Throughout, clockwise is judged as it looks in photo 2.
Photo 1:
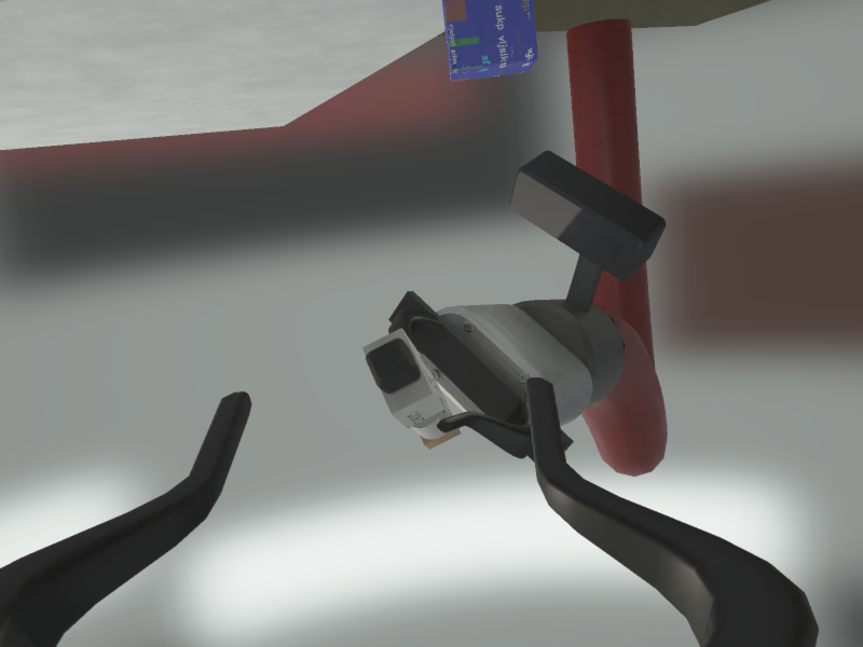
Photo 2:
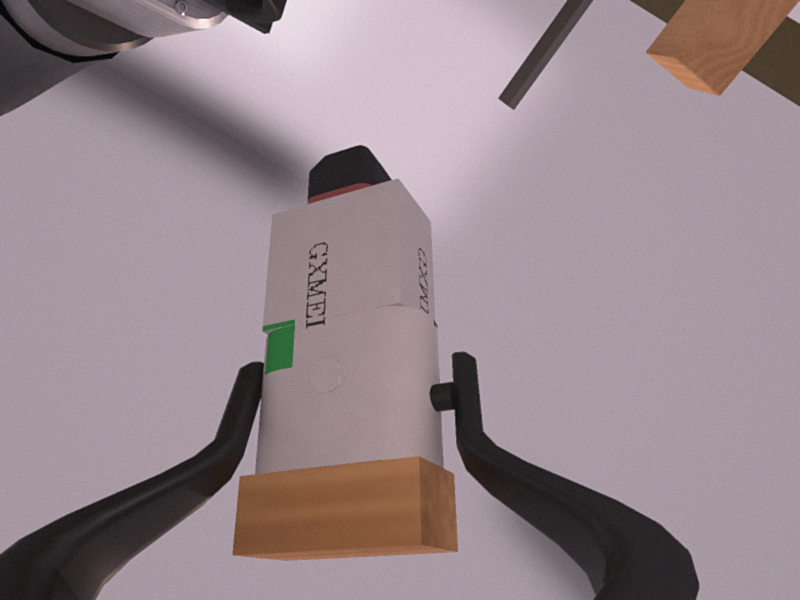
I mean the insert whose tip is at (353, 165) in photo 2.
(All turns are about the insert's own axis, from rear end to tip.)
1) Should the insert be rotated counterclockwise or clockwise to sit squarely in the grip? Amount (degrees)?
18.8° clockwise
